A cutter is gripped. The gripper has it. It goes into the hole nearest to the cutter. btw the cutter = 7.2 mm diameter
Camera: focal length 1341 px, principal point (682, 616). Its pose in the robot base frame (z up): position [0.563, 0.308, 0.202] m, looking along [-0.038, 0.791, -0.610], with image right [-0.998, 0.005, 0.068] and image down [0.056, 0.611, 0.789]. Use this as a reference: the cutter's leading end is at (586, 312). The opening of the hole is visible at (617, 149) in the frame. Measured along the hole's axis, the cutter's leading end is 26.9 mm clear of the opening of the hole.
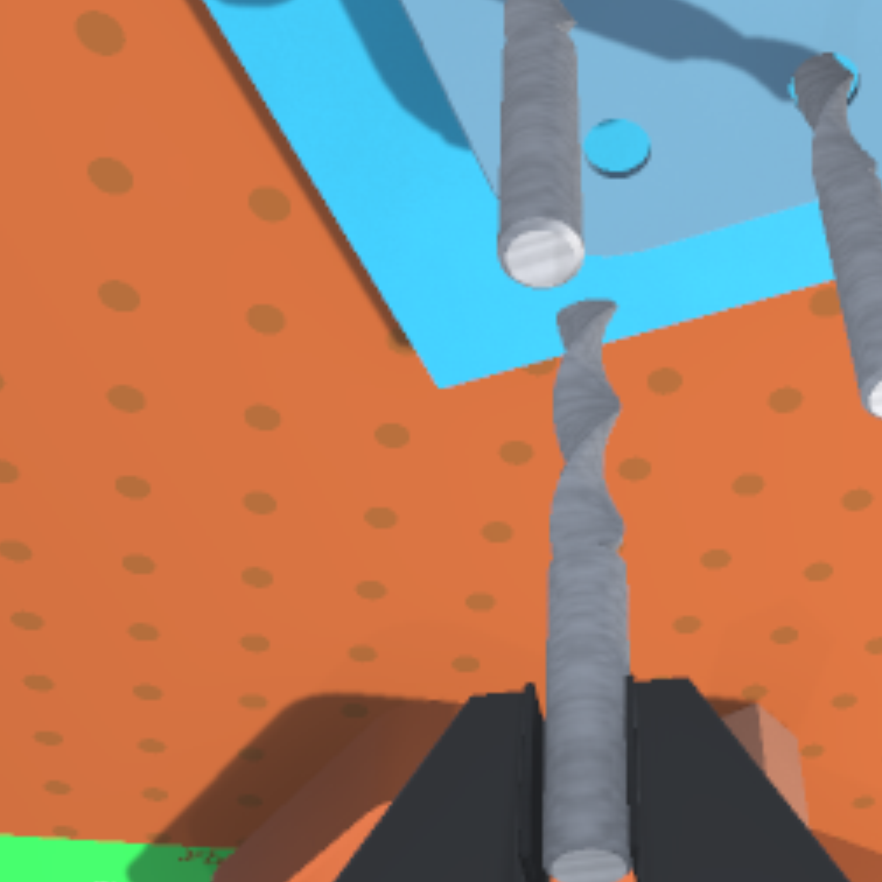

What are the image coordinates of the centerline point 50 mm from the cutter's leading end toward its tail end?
(588, 653)
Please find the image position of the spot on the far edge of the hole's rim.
(618, 179)
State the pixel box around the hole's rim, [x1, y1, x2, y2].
[583, 118, 651, 178]
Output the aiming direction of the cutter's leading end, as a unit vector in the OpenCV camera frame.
[-0.05, -0.75, 0.66]
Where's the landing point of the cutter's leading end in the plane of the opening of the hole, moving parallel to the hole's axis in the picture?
(581, 171)
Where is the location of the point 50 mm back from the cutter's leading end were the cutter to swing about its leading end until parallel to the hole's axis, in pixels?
(600, 676)
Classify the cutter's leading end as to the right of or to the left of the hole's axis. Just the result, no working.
Left
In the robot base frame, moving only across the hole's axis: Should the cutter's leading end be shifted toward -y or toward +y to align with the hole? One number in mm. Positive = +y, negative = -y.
-3
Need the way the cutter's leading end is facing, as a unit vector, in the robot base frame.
[-0.02, 0.07, -1.00]
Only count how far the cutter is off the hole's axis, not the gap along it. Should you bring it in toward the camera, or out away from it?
In toward the camera
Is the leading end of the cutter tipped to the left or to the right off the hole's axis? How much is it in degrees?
Right, 1.0°
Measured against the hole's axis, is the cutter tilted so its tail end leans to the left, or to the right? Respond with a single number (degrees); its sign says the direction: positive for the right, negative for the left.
-1.0
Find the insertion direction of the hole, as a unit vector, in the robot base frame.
[0.00, 0.00, -1.00]
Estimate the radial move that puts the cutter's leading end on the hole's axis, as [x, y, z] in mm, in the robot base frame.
[-4.6, -2.9, 0.0]
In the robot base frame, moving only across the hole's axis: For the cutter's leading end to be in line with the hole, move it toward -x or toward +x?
-x
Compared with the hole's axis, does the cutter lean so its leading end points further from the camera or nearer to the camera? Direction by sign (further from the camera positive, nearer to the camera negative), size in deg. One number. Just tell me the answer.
3.9
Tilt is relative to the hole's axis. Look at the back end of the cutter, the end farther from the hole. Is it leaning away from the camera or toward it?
Toward it
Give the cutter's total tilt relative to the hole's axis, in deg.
4.1°
